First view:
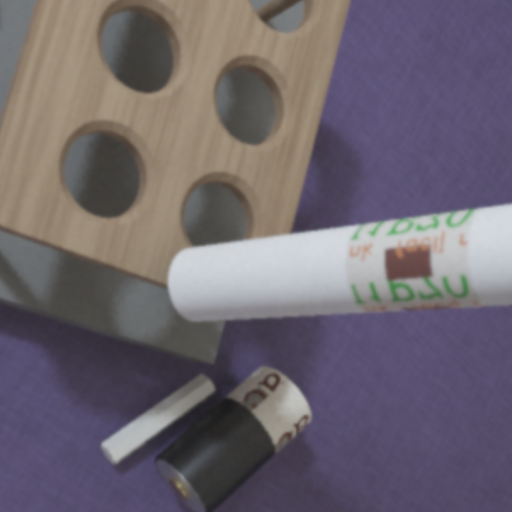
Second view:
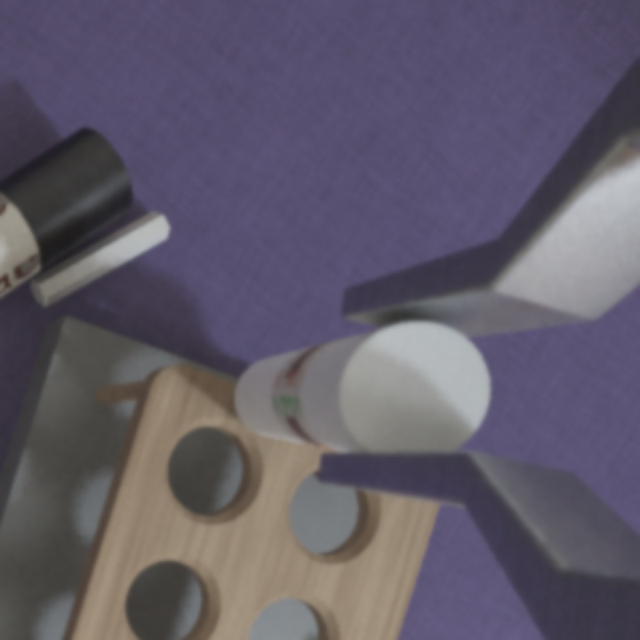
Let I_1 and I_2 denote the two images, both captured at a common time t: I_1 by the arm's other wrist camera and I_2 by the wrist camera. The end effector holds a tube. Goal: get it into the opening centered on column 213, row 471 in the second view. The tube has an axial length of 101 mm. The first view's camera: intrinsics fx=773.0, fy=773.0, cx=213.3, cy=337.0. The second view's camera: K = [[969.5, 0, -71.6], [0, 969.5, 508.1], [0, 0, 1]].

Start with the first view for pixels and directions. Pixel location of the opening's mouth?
x=223, y=220

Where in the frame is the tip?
x=191, y=285

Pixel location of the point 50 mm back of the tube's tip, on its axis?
x=366, y=268

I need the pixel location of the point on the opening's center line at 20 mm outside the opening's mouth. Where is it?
x=264, y=211

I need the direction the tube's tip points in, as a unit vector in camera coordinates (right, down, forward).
[-0.76, 0.03, 0.65]

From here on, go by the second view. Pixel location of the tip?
x=274, y=397

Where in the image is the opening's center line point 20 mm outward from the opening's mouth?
x=257, y=474

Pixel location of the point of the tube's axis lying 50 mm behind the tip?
x=324, y=395

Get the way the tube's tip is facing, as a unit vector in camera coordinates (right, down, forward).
[0.17, -0.11, 0.98]

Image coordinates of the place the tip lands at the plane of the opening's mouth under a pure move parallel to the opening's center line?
x=263, y=398

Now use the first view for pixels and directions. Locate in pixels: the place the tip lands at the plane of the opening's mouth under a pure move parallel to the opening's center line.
x=182, y=285

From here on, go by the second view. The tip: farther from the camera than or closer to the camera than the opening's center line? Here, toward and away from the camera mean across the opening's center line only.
farther

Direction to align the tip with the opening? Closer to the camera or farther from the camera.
closer

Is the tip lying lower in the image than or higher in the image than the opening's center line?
higher

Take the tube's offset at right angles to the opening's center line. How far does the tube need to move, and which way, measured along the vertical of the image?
17.1 mm toward the bottom

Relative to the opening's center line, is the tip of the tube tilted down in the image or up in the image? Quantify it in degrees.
up, 2°

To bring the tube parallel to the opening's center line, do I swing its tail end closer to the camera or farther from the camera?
farther

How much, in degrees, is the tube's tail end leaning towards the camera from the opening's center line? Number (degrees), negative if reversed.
21

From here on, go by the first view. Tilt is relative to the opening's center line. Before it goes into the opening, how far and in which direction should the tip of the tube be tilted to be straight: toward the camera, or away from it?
21° away from the camera
